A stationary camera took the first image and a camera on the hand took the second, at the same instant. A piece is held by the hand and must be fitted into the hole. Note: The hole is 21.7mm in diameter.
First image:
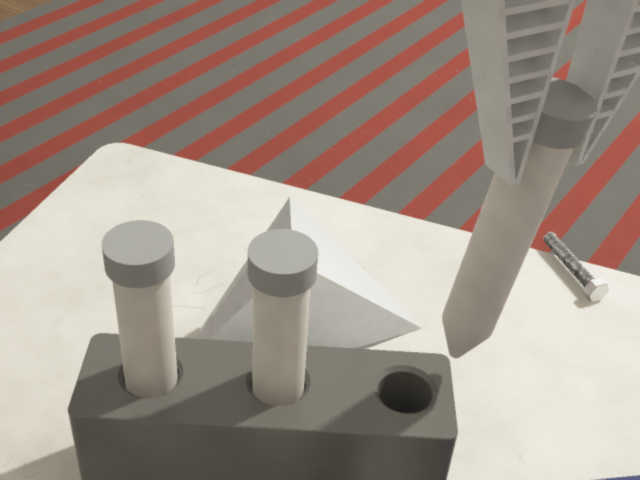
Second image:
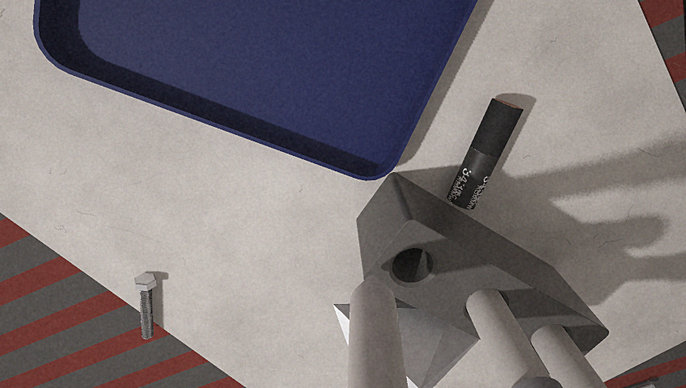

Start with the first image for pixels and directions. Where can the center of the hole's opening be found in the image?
[405, 388]
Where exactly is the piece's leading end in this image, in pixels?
[454, 353]
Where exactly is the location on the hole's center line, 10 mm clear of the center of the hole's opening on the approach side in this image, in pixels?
[408, 371]
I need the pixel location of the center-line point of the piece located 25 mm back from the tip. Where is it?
[472, 310]
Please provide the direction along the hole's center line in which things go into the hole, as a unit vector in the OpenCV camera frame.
[-0.05, 0.77, 0.63]
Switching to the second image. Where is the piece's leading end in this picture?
[371, 279]
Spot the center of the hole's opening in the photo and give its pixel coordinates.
[413, 267]
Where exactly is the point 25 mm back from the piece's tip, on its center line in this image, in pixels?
[373, 310]
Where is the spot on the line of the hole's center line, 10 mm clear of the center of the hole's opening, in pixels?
[417, 279]
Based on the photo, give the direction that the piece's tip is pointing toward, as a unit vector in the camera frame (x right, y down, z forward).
[0.03, -0.34, 0.94]
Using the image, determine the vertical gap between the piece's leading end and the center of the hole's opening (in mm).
9
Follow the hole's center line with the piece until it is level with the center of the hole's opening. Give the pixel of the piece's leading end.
[369, 268]
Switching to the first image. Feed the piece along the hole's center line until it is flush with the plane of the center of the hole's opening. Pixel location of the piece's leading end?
[451, 369]
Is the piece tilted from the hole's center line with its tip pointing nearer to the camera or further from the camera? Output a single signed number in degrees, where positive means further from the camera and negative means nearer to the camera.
1
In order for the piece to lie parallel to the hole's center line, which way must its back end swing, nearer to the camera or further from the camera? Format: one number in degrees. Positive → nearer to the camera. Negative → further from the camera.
-1
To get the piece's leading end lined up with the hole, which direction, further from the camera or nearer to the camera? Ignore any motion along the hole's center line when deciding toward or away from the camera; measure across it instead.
Nearer
